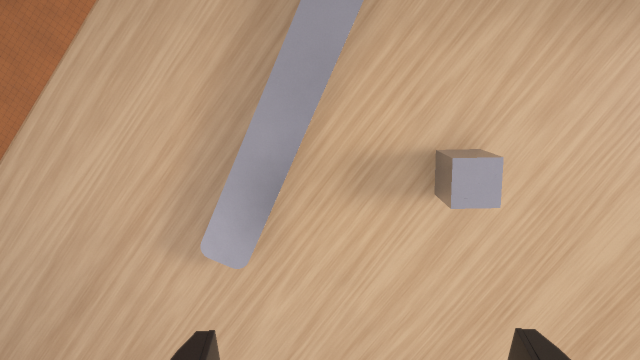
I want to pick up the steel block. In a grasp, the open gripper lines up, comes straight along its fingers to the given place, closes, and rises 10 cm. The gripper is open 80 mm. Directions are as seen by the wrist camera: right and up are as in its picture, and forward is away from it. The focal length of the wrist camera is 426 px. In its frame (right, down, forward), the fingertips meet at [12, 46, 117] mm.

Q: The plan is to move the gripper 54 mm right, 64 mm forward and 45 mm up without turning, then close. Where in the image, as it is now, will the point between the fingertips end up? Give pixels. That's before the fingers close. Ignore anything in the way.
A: [474, 181]

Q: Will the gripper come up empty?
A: No

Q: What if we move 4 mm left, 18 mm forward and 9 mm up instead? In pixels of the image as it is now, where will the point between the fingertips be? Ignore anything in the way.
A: [344, 294]

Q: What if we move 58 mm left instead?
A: [151, 345]

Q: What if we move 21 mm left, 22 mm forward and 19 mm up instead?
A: [293, 260]

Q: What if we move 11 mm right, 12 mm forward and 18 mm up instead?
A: [396, 270]

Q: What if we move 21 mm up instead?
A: [363, 268]

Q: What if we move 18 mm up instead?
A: [363, 280]
